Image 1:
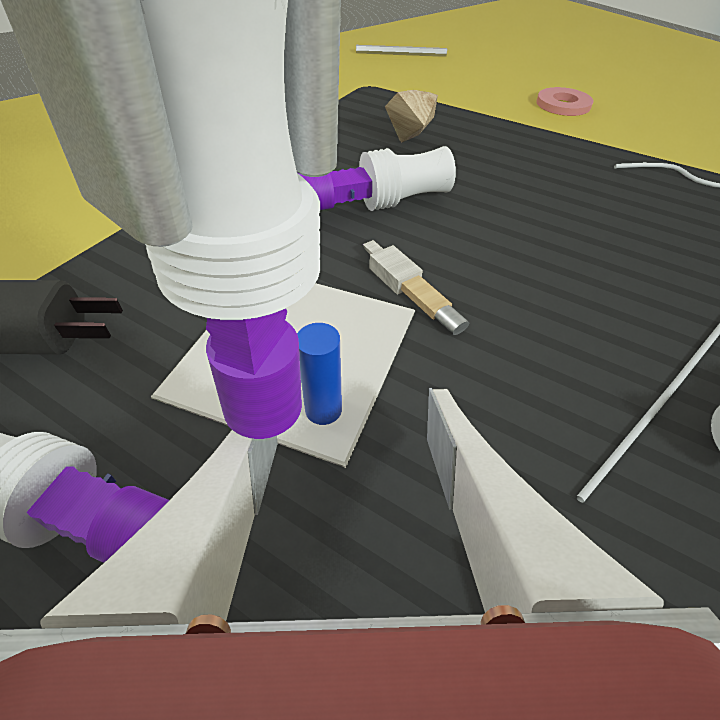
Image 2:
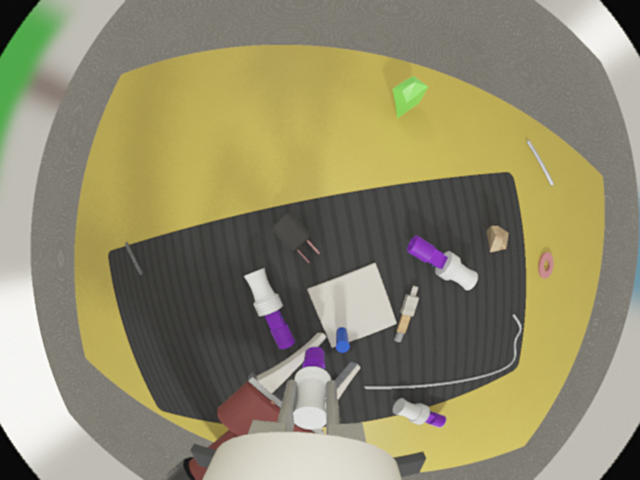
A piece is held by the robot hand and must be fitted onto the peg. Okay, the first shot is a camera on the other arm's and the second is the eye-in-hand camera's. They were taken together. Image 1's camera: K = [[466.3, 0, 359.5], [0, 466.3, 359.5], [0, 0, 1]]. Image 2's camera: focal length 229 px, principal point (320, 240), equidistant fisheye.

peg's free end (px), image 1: (317, 338)
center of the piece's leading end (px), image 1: (262, 406)
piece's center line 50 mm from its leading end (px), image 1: (232, 215)
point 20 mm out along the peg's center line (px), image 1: (313, 280)
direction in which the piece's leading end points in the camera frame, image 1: [-0.06, 0.66, 0.75]
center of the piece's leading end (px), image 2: (314, 354)
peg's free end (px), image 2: (342, 346)
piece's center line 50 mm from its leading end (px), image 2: (312, 388)
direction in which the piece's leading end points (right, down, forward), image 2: [0.01, -0.04, 1.00]
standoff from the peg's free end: 2.0 mm
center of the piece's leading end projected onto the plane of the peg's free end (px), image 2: (314, 353)
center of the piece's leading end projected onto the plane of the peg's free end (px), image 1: (264, 411)
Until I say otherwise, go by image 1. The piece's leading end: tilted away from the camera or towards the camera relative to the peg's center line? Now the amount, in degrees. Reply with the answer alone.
towards, 1 degree
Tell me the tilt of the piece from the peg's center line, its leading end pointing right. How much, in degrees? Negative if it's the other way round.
-3
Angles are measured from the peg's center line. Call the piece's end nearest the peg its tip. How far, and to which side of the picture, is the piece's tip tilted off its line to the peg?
3° to the left
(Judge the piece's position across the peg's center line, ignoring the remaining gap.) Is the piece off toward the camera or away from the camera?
toward the camera
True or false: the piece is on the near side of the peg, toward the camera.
True
